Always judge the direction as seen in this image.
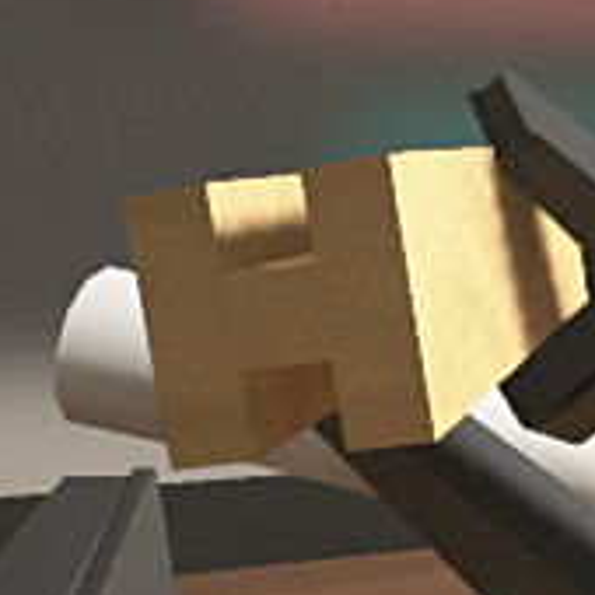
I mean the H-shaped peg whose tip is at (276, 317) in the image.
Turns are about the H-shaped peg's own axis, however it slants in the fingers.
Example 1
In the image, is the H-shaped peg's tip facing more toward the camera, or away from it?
toward

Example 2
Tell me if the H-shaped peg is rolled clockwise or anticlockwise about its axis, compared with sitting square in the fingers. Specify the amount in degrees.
31 degrees clockwise
